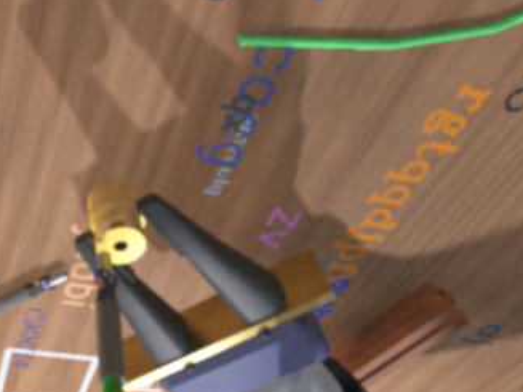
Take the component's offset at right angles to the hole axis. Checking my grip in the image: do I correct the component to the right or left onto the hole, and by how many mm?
Right, 5.9 mm
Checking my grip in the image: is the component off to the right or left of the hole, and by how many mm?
Left, 5.9 mm
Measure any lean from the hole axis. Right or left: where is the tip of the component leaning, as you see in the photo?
right
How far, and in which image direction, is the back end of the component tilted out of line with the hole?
2° to the left
